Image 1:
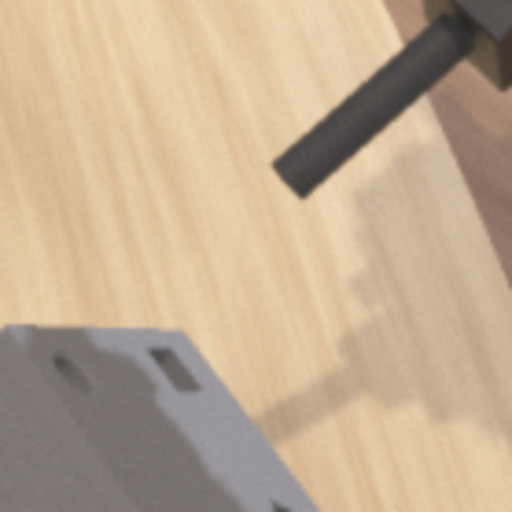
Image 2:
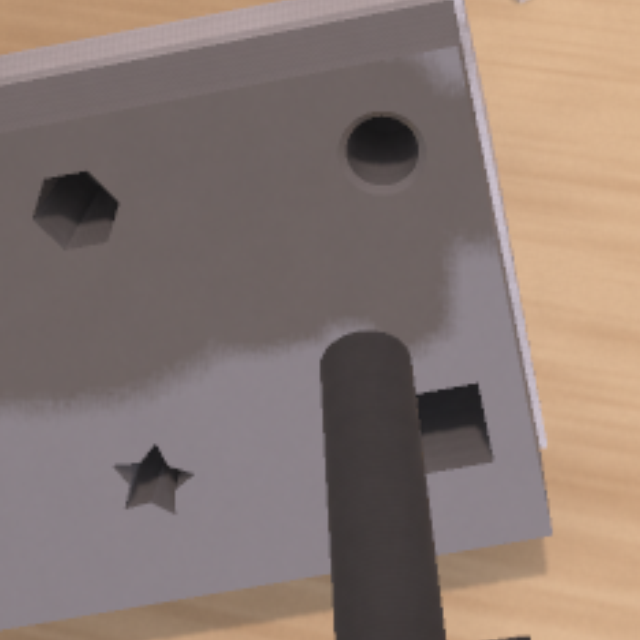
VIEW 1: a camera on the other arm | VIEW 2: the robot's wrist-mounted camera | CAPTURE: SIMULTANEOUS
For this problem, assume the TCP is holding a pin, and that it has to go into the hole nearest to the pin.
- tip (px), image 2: (365, 365)
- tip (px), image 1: (286, 182)
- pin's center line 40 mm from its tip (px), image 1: (475, 15)
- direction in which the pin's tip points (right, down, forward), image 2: [-0.09, -0.58, 0.81]
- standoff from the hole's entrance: 45.8 mm
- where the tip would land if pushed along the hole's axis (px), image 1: (91, 377)

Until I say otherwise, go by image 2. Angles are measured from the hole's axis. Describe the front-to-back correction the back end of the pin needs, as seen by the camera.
Leaning toward the camera

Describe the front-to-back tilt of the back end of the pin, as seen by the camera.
Leaning away from the camera
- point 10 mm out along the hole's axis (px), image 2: (380, 183)
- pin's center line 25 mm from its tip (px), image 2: (387, 604)

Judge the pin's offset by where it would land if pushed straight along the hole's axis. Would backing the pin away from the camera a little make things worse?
Yes

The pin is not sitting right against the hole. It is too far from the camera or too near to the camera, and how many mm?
Too far from the camera, by 3.7 mm.
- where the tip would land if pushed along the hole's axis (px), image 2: (379, 185)

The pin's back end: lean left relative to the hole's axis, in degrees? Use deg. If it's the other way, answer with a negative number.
-6

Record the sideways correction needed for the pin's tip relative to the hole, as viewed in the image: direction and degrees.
Right, 6°
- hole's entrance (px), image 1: (76, 372)
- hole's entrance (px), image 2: (382, 153)

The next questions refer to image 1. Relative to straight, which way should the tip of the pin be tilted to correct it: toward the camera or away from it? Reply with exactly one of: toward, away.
away

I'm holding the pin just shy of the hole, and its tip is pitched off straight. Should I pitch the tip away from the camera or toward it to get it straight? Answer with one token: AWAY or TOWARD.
AWAY
